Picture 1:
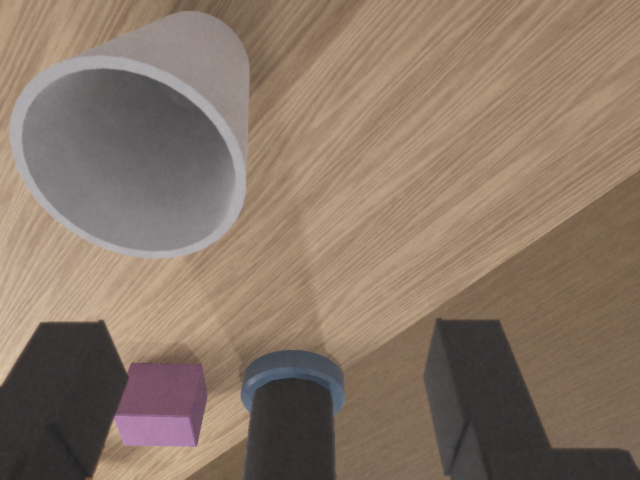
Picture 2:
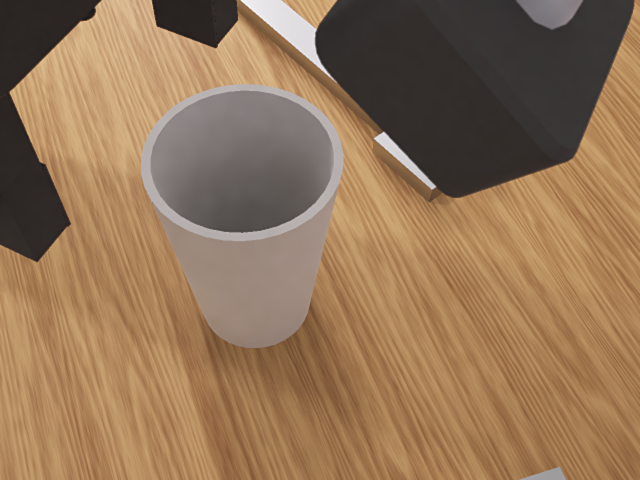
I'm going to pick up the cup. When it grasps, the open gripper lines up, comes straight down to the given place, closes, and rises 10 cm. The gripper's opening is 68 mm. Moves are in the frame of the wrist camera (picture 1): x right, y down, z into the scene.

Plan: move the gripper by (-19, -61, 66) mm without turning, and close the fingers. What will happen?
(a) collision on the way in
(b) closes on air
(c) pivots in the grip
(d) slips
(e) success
e

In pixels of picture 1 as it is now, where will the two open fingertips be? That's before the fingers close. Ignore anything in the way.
(145, 139) and (333, 138)
